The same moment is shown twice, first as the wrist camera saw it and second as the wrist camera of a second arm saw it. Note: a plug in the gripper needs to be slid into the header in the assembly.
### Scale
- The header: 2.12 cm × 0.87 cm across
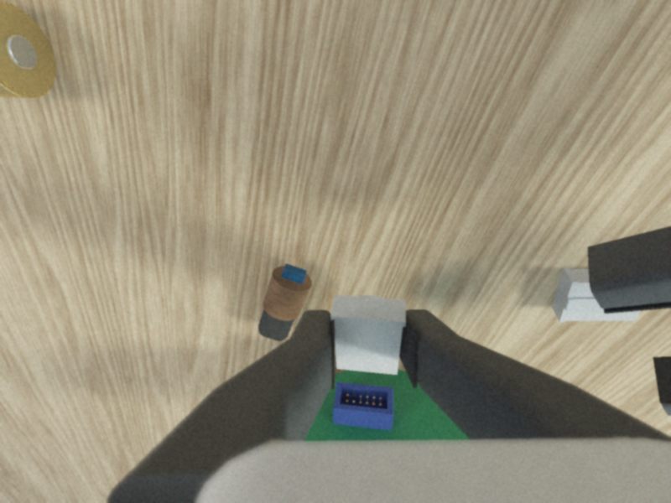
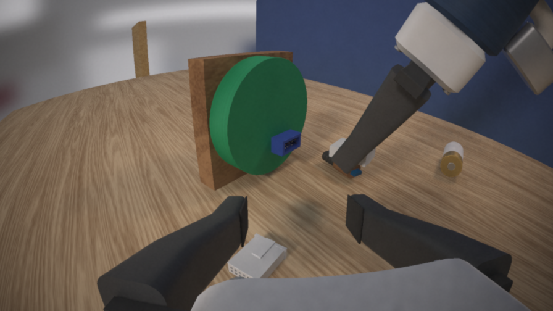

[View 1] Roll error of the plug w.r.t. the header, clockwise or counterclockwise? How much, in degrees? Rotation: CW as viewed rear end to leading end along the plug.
Clockwise, 1 degree

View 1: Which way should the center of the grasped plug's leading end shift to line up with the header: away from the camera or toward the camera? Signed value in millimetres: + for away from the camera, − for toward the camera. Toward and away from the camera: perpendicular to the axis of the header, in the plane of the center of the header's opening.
10.9

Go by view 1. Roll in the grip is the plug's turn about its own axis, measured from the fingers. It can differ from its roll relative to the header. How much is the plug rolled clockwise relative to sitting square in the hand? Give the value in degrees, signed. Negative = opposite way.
8

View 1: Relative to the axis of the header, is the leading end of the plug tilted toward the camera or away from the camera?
Away

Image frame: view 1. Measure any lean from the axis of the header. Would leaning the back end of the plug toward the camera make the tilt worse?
Yes
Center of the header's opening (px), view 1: (364,397)
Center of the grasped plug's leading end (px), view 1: (367,361)
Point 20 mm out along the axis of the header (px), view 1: (365,370)
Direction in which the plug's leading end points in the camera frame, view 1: [0.04, 0.77, 0.64]
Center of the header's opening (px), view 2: (292,144)
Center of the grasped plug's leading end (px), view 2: (335,146)
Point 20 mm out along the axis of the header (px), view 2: (311,151)
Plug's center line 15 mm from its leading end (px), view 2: (353,151)
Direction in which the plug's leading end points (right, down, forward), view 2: [-0.78, -0.24, 0.57]
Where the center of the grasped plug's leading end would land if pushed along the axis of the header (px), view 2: (292,132)
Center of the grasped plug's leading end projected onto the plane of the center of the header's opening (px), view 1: (363,421)
